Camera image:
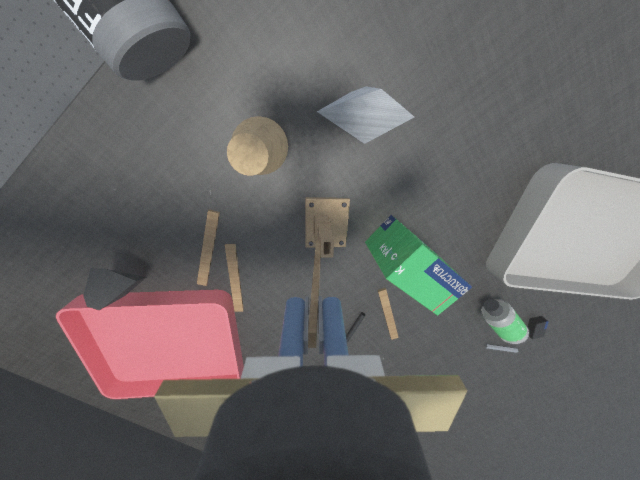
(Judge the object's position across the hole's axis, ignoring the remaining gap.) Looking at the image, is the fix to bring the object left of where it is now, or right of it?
The fix is to bring it right.
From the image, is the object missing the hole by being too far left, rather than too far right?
Yes
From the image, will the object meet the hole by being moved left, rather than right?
No
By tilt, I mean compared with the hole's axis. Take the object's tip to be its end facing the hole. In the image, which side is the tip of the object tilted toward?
Right
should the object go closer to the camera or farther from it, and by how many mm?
farther from the camera, 7 mm
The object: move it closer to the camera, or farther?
Farther
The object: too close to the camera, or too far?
Too close
